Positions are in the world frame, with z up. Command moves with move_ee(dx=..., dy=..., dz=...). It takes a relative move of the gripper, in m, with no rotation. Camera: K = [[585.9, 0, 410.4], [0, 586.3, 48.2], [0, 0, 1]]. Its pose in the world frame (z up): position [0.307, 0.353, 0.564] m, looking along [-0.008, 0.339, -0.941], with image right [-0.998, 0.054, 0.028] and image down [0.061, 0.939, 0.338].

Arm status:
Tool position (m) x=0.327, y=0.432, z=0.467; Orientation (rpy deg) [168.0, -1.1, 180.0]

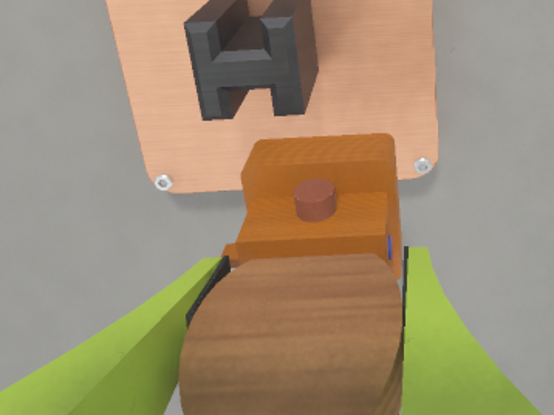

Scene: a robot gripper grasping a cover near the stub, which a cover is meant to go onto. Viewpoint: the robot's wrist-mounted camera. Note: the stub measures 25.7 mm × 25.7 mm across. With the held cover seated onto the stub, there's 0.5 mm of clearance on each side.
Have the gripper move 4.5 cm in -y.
move_ee(dx=0.000, dy=-0.045, dz=0.000)

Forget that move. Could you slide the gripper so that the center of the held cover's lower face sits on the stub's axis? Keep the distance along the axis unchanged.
move_ee(dx=0.019, dy=-0.027, dz=0.000)

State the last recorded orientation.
[168.0, -1.1, 180.0]
